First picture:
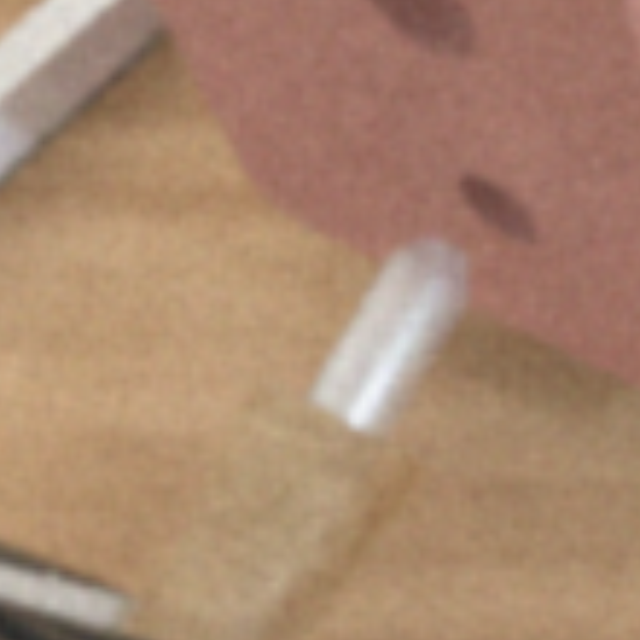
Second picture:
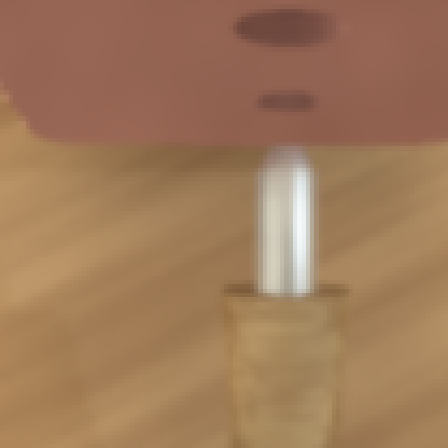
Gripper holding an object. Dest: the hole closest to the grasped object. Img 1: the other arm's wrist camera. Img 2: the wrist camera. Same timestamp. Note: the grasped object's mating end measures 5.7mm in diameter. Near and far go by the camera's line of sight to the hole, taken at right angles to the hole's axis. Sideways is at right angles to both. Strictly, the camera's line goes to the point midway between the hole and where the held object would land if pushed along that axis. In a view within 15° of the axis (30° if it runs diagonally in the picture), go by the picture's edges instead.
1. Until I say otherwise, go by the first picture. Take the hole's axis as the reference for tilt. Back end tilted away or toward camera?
away

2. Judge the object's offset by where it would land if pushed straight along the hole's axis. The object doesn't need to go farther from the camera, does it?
Yes, it does.

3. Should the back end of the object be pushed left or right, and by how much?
Left, 9°

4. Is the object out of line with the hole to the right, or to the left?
left

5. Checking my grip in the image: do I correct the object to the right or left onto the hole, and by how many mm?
Right, 0.9 mm
